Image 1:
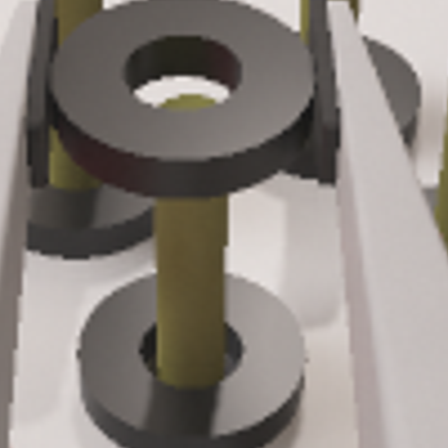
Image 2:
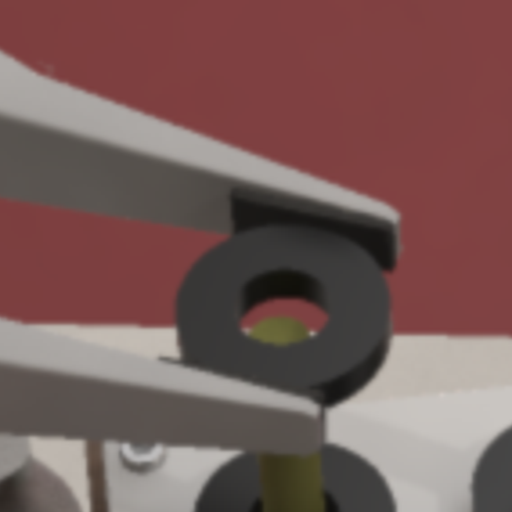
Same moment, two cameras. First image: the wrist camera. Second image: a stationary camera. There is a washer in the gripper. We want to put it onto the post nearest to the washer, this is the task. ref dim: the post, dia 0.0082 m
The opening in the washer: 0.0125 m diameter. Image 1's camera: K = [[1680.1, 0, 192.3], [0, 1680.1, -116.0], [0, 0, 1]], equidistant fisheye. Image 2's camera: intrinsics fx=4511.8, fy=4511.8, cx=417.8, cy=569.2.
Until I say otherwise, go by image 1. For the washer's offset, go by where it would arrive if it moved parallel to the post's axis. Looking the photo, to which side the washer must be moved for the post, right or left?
Right
